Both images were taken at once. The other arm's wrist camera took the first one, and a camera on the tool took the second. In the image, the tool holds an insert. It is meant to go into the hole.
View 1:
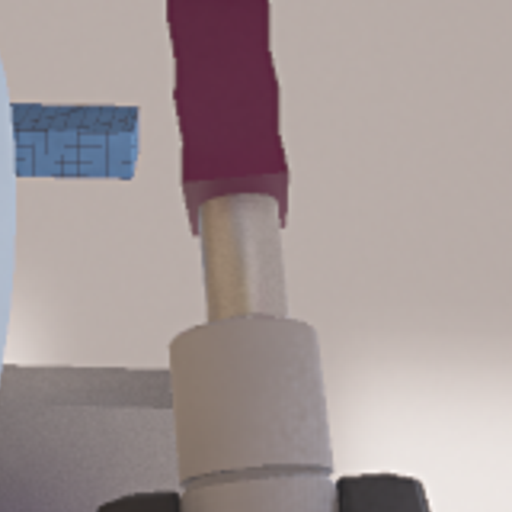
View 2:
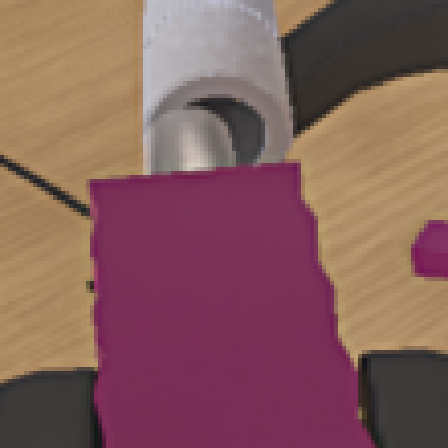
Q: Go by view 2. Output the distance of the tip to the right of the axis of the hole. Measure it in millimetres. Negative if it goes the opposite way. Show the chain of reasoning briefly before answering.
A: Tip at [186, 143], hole at [217, 137]
Gap along the axis ≈ 1.5 mm
Pushed straight in, it lands at [186, 132]
Its miss has a component of 31.0 px left
Scale that way ≈ 13.05 px/mm
Offset = 31.0 / 13.05 = 2.4 mm
=> -2.4
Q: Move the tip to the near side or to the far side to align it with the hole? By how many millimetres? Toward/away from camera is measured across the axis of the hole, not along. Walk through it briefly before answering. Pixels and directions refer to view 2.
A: View 2: tip at [186, 143], hole at [217, 137]
View 1: tip at [249, 324], hole at [242, 336]
Let g be the gap along the axis, d the offset away from view 2's camera, and s the offset to the right in view 2
s ≈ -2.4 mm
In view 2 it looks 0.3 mm out along the axis: 0.54 g + 0.84 d + 0.02 s = 0.3
In view 1 it looks 0.9 mm out along the axis: 0.97 g + 0.26 s = 0.9
Solving: g = 1.6 mm, d = -0.6 mm
=> 0.6 mm to the far side
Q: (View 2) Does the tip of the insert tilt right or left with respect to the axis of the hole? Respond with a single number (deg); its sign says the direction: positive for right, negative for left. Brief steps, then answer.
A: Tip at [186, 143]
30 mm back along its center line: [227, 422]
If it were straight, that would be at [196, 424]
The difference has a component of 30.4 px right
At about 17.28 px/mm, that's 30.4 / 17.28 = 1.8 mm
Its rear end leans asin(1.8 / 30) = 3° that way, so its tip points left
=> -3
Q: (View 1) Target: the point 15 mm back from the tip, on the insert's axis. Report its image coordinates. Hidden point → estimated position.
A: [231, 150]
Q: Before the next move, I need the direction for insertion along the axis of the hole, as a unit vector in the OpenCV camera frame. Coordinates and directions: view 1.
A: [0.07, 0.93, -0.36]
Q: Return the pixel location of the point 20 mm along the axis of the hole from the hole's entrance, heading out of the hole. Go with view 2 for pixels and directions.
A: [229, 303]
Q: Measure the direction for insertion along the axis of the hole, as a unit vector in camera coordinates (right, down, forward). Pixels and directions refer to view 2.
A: [0.01, -0.48, 0.88]
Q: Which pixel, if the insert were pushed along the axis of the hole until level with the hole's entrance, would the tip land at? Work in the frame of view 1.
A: [251, 343]
